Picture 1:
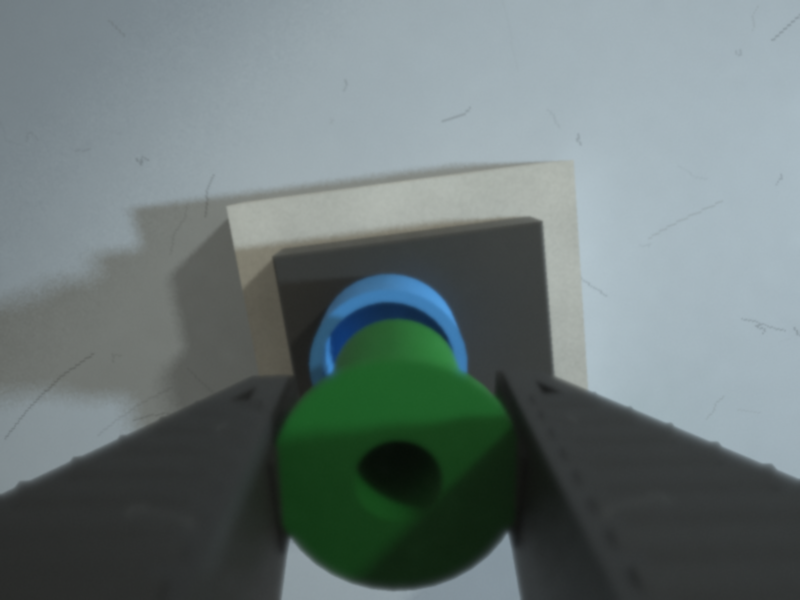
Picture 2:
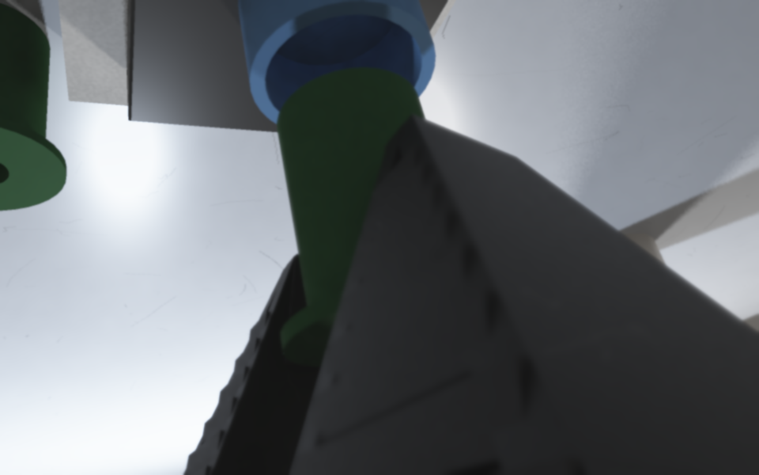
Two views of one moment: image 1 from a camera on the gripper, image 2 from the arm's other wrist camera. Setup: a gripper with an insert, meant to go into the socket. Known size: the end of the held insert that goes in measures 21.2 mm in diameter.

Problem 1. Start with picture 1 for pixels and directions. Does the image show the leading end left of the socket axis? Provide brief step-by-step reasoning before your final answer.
Leading end at [395, 380], socket at [388, 366]
Gap along the axis ≈ 6.8 mm
Pushed straight in, it lands at [395, 367]
Its miss has a component of 7.1 px right
Scale that way ≈ 5.6 px/mm
Offset = 7.1 / 5.6 = 1.3 mm
Final answer: No
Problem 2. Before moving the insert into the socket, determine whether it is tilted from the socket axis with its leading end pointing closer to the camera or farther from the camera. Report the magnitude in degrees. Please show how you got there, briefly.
If it were straight, the insert would be seen about 20° from end-on
It's seen about 20° from end-on
Its rear end leans 20 - 20 = 0°
Final answer: 0°
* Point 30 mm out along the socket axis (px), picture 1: [387, 443]
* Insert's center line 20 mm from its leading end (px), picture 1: [397, 432]
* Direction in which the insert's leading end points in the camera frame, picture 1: [-0.01, -0.22, 0.98]
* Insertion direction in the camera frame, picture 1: [-0.01, -0.22, 0.98]
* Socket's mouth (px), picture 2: [345, 78]
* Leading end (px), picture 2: [349, 119]
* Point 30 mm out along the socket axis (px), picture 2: [389, 258]
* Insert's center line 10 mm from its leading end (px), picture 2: [363, 176]
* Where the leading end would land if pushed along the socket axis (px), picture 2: [341, 84]
